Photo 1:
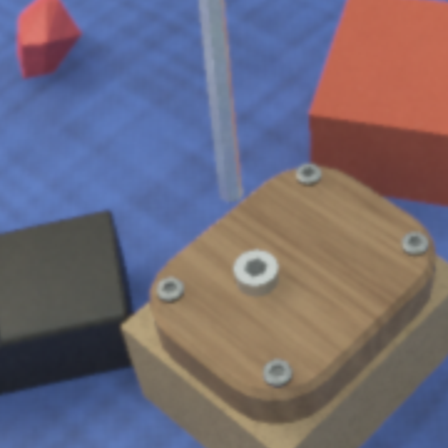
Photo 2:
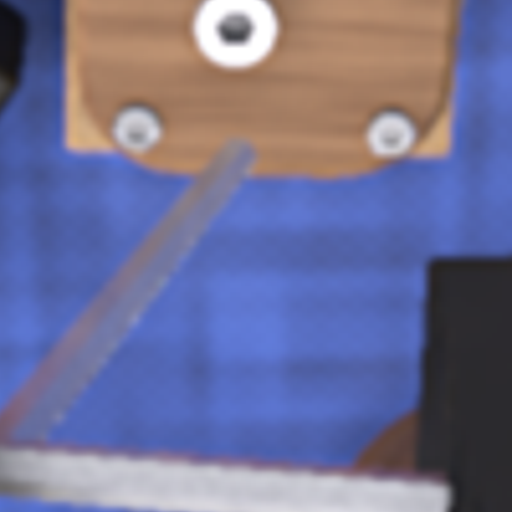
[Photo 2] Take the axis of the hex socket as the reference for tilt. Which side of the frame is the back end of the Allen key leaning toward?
Left

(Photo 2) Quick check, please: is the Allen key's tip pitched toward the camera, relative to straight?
No

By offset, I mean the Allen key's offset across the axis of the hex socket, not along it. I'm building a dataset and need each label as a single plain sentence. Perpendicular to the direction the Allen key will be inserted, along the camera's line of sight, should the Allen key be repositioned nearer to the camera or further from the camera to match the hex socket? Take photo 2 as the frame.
It should be repositioned nearer to the camera.
